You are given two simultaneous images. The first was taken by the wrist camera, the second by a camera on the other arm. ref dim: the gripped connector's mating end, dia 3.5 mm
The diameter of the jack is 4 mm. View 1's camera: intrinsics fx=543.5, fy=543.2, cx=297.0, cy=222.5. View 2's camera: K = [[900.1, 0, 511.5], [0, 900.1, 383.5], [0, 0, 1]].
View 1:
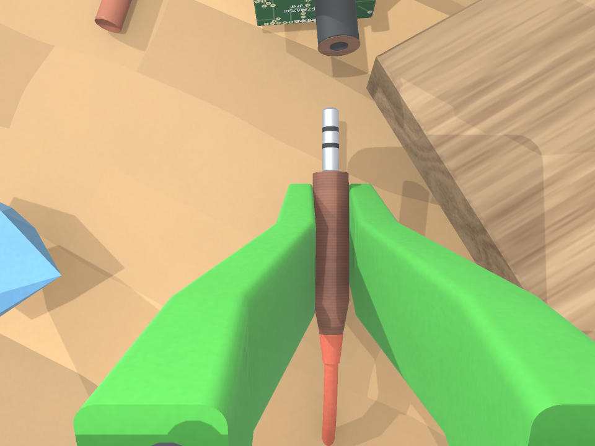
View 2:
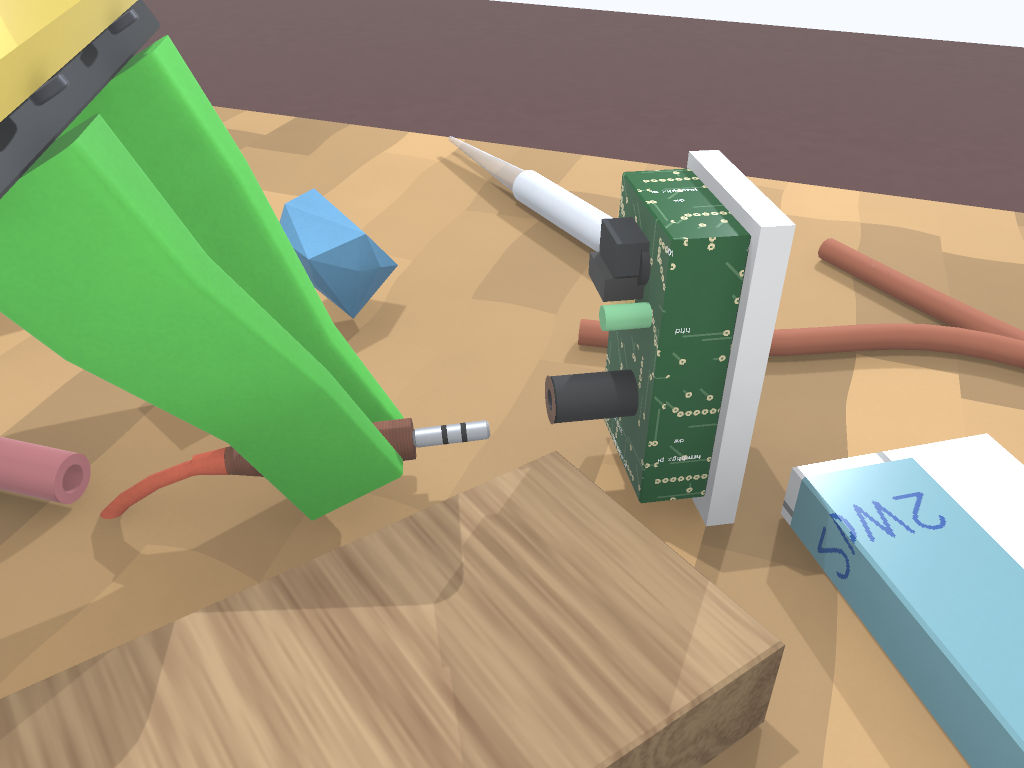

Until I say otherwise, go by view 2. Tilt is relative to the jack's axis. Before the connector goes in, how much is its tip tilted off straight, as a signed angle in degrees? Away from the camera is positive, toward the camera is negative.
-7°
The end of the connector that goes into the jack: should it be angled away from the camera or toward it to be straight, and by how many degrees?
Away from the camera, 7°
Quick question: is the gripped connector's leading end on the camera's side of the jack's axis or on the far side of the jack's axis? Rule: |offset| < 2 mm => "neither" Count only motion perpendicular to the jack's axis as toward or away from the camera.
far side
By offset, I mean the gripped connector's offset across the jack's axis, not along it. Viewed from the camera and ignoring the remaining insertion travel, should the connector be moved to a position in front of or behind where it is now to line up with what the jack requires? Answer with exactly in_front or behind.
in_front
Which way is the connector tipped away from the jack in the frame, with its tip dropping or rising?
rising
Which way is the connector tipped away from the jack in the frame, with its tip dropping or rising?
rising
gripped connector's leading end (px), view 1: [330, 108]
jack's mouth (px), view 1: [338, 46]
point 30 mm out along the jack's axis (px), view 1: [352, 189]
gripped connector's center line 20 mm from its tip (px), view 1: [330, 201]
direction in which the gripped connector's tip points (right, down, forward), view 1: [0.00, -1.00, 0.06]
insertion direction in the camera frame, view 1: [-0.08, -0.99, 0.15]
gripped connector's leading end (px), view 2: [489, 429]
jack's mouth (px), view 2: [550, 400]
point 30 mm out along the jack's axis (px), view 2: [380, 415]
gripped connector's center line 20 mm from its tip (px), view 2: [380, 442]
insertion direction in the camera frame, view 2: [0.99, -0.09, 0.15]
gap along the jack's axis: 10.6 mm
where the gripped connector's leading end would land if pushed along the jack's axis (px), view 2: [546, 423]
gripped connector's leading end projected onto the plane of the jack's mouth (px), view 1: [326, 62]
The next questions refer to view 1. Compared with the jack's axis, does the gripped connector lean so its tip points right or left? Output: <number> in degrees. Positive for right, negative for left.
5
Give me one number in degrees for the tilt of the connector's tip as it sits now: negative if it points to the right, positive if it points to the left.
-5°
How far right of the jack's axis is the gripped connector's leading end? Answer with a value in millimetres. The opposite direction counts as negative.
-3.0
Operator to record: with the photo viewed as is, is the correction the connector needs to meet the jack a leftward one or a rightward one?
Rightward
